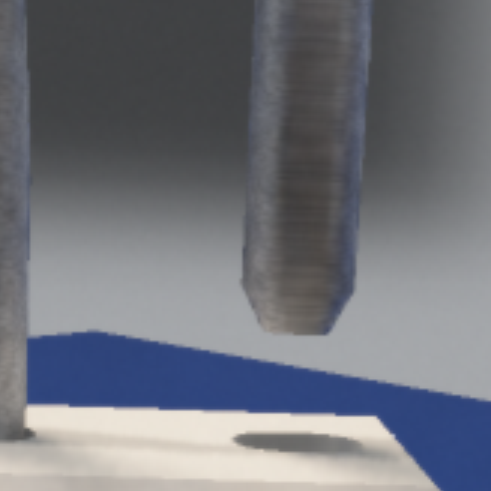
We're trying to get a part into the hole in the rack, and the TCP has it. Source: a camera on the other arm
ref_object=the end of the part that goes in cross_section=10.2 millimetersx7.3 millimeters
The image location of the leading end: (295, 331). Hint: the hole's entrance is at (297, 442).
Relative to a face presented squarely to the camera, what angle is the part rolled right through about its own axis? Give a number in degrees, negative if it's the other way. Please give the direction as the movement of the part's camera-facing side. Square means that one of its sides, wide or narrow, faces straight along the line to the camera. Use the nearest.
7
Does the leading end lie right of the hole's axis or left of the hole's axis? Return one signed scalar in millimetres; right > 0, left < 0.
-0.7
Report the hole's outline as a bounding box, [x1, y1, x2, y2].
[232, 431, 363, 452]
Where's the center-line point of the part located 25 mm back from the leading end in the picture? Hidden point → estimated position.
(311, 44)
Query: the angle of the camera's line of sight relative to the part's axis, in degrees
82°
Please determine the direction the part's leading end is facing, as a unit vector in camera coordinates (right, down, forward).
[-0.05, 0.97, 0.25]
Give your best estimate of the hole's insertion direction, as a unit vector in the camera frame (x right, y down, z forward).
[-0.05, 0.97, 0.25]
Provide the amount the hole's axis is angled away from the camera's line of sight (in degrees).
79°
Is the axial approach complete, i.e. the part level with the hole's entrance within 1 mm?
no
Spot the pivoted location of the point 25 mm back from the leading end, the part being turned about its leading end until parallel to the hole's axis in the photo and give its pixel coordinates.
(312, 44)
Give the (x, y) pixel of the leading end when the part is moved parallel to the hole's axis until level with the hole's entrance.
(289, 440)
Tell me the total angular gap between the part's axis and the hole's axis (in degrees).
0°
